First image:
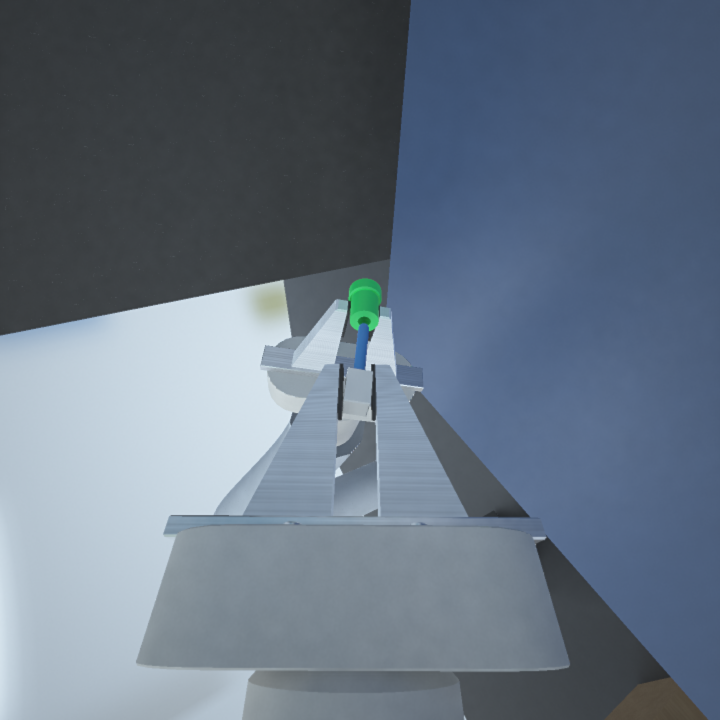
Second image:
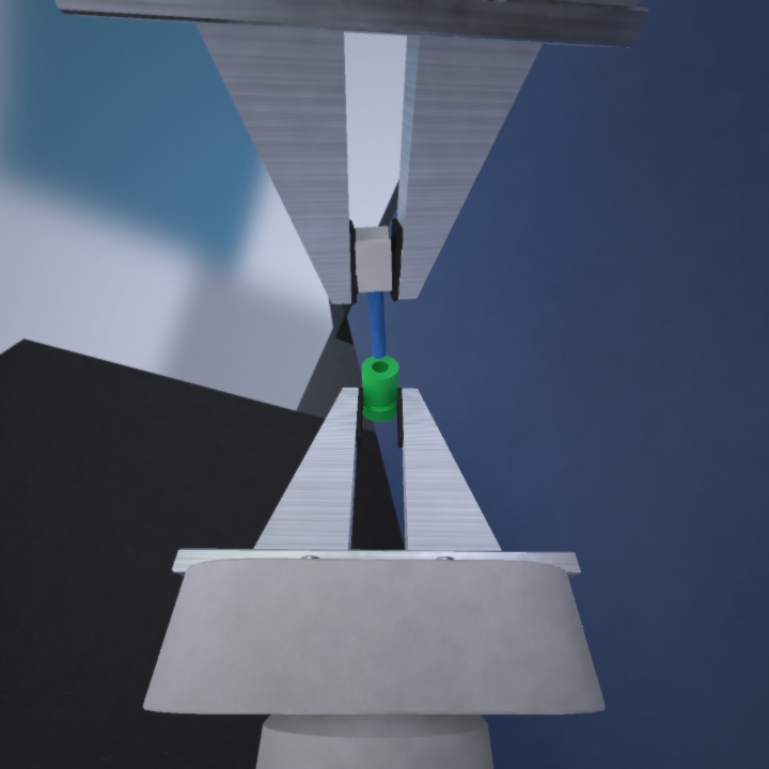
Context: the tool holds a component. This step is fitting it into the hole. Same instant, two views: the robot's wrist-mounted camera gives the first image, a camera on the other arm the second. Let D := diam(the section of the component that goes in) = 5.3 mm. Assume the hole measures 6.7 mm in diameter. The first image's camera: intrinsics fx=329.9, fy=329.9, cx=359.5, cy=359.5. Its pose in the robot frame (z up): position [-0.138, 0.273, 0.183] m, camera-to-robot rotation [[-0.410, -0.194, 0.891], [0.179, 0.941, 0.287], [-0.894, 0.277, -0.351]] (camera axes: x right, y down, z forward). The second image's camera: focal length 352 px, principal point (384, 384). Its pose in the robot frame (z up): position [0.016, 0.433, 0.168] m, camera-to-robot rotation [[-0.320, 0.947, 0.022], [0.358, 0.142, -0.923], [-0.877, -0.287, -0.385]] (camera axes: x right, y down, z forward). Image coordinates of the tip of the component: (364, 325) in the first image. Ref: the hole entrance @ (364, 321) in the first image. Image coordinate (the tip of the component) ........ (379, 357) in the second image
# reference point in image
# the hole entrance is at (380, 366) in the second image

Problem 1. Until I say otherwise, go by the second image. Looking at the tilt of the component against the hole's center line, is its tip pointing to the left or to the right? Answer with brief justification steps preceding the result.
Tip at (379, 357)
30 mm back along its center line: (375, 287)
If it were straight, that would be at (379, 287)
The difference has a component of 4.6 px to the left
At about 3.02 px/mm, that's 4.6 / 3.02 = 1.5 mm
Its back end leans asin(1.5 / 30) = 3° that way, so its tip points to the right
Answer: Right
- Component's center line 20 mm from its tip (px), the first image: (360, 356)
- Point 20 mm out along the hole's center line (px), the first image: (363, 351)
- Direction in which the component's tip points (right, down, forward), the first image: [0.08, -0.77, 0.63]
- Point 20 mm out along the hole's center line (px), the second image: (380, 324)
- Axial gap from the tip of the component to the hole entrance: 3.9 mm
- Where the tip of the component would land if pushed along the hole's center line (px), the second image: (379, 364)
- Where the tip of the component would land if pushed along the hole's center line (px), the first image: (364, 319)
